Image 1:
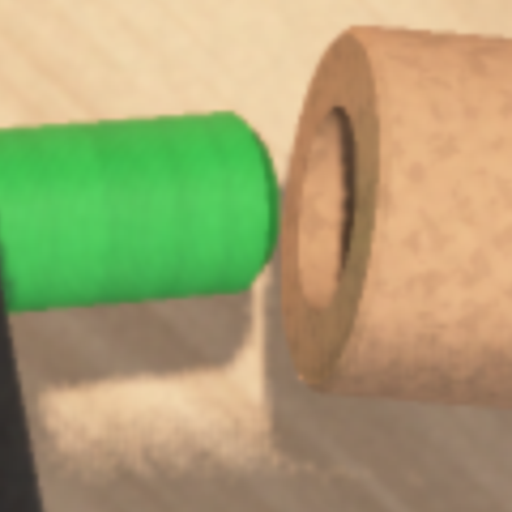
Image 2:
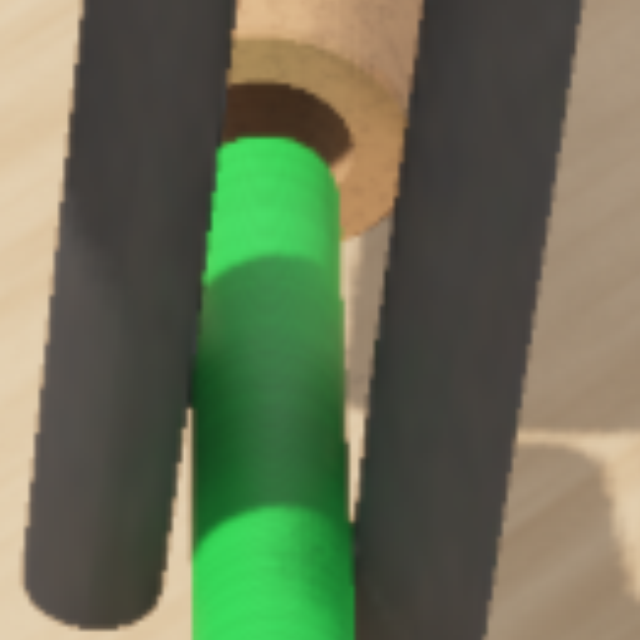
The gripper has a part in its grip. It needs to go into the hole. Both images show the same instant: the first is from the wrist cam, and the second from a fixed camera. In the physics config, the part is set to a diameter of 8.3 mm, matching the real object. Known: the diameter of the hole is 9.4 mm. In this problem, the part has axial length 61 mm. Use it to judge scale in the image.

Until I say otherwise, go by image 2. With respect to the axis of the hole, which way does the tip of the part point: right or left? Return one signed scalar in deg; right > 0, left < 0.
-5
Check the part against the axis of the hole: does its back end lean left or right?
right
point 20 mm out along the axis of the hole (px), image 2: [235, 398]
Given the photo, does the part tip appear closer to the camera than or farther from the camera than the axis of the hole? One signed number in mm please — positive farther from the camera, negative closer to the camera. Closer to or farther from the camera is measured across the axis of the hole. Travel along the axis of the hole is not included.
0.5
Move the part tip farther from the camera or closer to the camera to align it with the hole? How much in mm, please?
closer, 0.5 mm
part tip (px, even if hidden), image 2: [264, 192]
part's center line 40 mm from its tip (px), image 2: [272, 607]
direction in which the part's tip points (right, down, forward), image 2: [0.06, -0.43, 0.90]
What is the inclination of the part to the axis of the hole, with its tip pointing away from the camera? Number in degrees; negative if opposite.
12
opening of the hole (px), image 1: [326, 209]
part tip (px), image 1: [252, 200]
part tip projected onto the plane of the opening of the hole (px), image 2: [269, 151]
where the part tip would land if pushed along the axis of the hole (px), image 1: [324, 206]
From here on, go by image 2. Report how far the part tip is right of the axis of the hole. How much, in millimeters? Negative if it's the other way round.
0.1
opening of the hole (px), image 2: [268, 144]
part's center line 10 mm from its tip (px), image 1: [41, 217]
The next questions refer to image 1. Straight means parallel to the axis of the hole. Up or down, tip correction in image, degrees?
Down 9°
